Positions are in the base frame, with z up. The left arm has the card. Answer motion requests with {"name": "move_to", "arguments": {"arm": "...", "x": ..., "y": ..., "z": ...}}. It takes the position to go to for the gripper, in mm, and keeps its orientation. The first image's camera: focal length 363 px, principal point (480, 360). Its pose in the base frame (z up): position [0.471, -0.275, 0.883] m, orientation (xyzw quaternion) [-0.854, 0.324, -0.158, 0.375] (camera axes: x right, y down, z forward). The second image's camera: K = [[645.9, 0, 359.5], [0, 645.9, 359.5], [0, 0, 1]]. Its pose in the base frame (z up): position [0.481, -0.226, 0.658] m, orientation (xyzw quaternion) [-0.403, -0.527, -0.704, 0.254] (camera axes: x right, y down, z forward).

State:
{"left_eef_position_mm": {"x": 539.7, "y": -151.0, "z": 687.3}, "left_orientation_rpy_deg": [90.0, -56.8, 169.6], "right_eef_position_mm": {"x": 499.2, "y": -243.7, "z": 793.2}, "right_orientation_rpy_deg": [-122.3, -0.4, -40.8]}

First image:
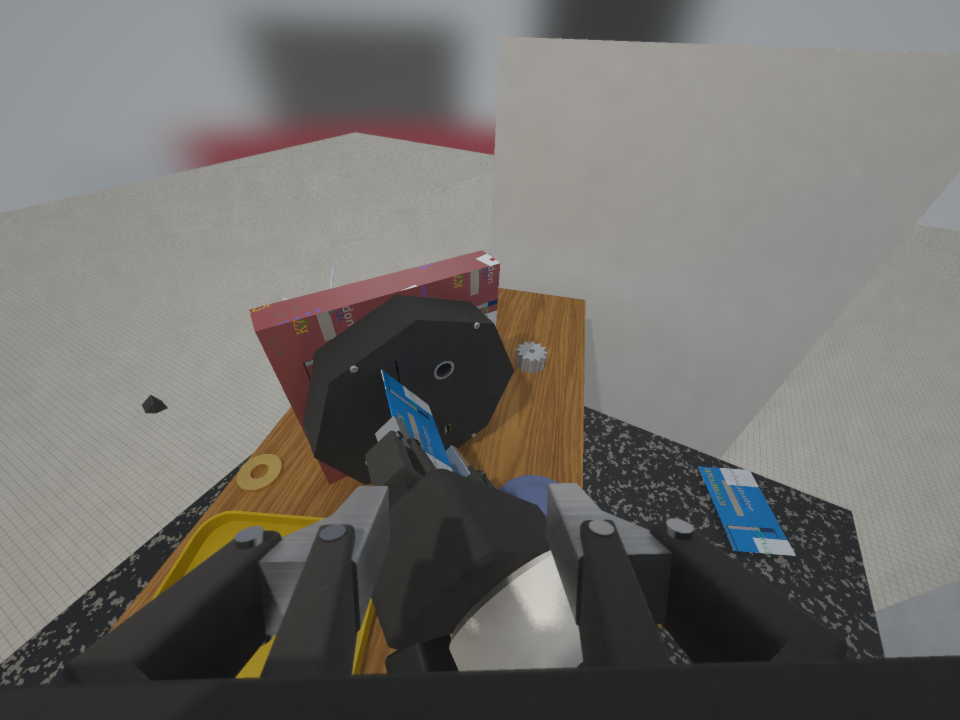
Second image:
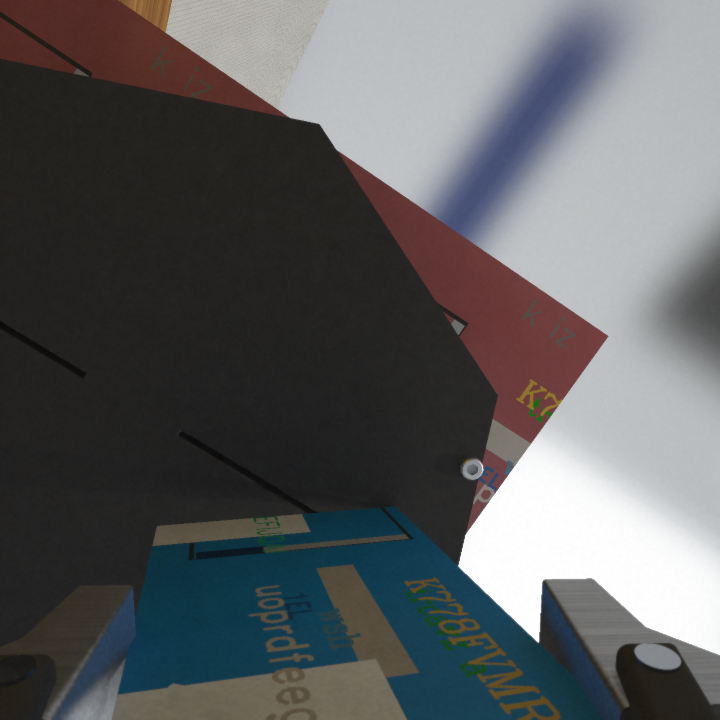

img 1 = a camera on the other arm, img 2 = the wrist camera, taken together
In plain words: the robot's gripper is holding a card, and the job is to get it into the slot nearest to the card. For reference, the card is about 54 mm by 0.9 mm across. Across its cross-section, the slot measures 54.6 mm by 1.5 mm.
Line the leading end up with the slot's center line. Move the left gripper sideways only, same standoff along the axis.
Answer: {"name": "move_to", "arguments": {"arm": "left", "x": 537.3, "y": -150.6, "z": 684.8}}
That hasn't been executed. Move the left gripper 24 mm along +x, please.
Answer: {"name": "move_to", "arguments": {"arm": "left", "x": 563.7, "y": -151.0, "z": 687.3}}
